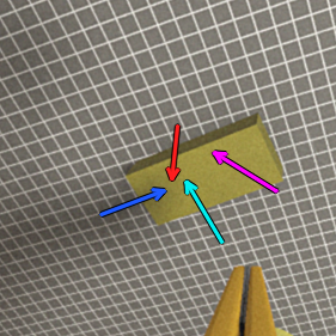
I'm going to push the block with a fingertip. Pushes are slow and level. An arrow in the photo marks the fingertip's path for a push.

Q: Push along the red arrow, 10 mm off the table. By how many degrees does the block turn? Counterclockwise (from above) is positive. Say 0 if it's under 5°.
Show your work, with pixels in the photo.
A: The push goes from (177, 126) to (172, 178).
In the photo, it goes mostly down.
The center of mass is at (206, 170).
The push's line passes left of the center of mass.
Pushing down, left of the center of mass, turns it counterclockwise.
Answer: 28
